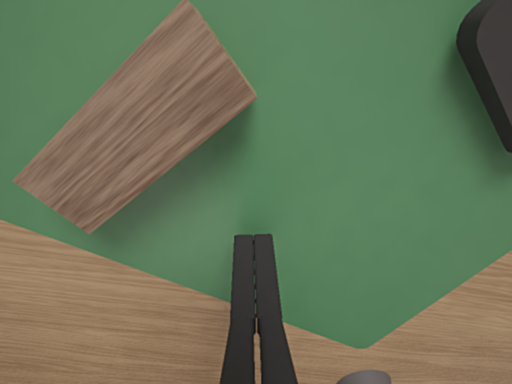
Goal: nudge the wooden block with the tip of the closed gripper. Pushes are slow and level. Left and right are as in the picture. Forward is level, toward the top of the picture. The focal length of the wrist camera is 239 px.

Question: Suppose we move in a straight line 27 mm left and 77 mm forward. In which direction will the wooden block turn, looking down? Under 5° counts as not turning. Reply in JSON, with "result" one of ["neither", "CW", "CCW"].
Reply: {"result": "CCW"}

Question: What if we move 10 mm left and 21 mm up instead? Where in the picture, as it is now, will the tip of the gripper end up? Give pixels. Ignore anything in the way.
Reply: (231, 275)

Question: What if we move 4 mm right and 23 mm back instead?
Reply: (260, 275)
